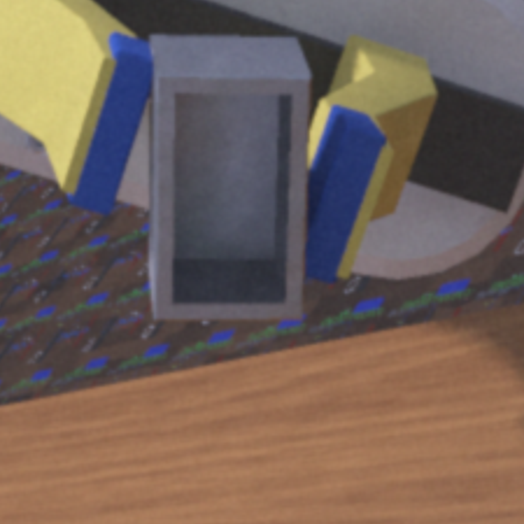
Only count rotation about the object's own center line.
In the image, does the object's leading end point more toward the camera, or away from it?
Toward
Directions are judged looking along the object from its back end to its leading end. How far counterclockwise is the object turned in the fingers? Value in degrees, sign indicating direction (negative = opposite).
-18
